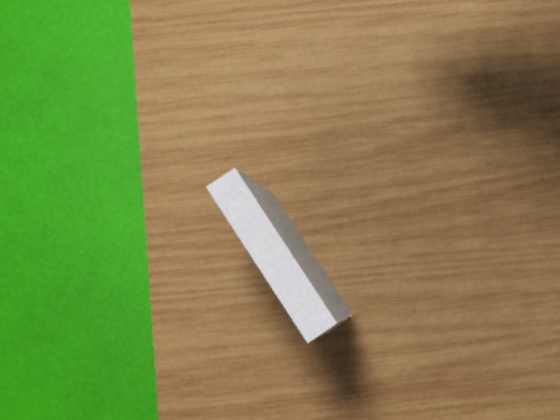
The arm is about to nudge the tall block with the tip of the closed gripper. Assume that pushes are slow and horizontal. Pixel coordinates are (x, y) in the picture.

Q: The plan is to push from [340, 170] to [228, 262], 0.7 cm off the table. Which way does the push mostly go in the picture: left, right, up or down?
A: left

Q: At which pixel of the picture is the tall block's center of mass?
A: [288, 258]

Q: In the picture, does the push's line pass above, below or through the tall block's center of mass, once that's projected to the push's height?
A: Above it

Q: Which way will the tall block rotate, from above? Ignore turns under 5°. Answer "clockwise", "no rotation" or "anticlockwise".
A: anticlockwise
